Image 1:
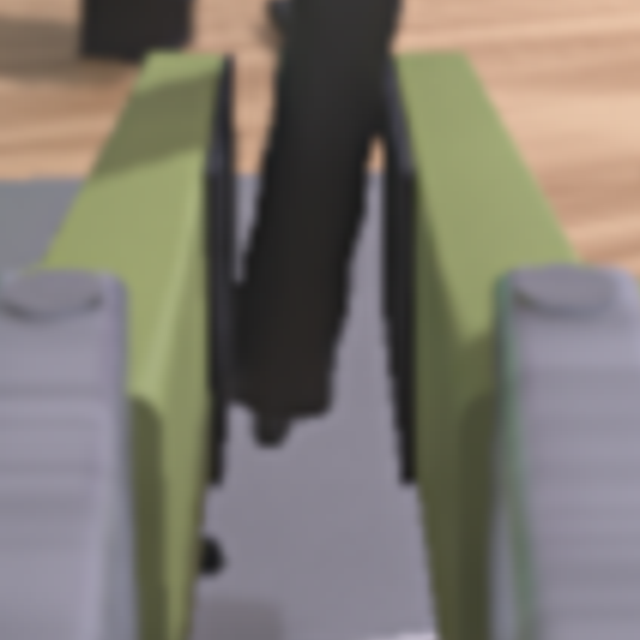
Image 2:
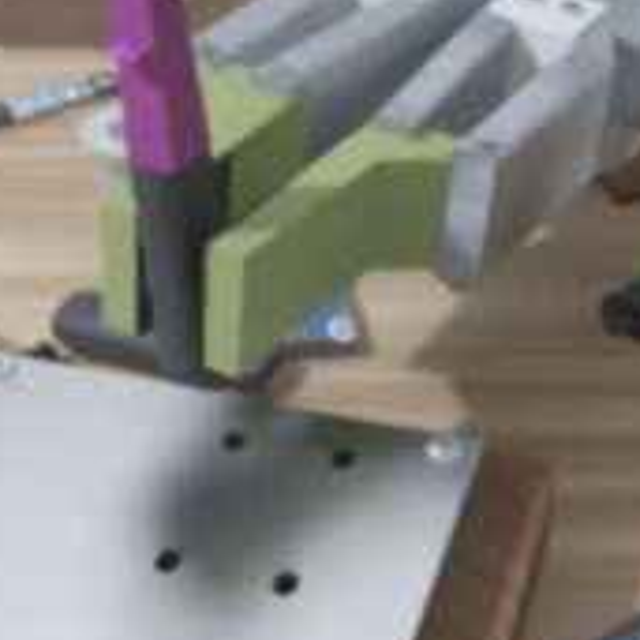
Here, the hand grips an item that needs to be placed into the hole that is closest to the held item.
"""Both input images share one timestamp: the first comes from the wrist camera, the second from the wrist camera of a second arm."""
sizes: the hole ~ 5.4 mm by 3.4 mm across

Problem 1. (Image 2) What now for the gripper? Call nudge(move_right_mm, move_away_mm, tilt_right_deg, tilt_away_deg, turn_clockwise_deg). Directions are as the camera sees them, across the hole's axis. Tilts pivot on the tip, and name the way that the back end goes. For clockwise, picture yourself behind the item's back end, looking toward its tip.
nudge(4.5, -1.8, 5, -3, -13)
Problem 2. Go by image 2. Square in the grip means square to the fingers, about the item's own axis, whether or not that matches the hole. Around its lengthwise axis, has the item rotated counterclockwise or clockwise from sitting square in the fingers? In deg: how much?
Hard to tell from this view: somewhere between 25° clockwise and 5° counterclockwise. I'd look again from closer, or from another side.
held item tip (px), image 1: (267, 437)
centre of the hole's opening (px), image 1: (198, 555)
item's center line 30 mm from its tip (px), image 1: (332, 60)
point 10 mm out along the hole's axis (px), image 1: (204, 434)
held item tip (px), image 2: (205, 384)
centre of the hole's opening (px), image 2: (235, 439)
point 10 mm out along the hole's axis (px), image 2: (233, 387)
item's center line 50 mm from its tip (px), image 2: (157, 74)
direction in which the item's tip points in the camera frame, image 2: [0.06, 0.76, 0.65]
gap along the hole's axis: 9.5 mm
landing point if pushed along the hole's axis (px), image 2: (207, 433)
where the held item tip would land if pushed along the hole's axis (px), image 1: (261, 551)
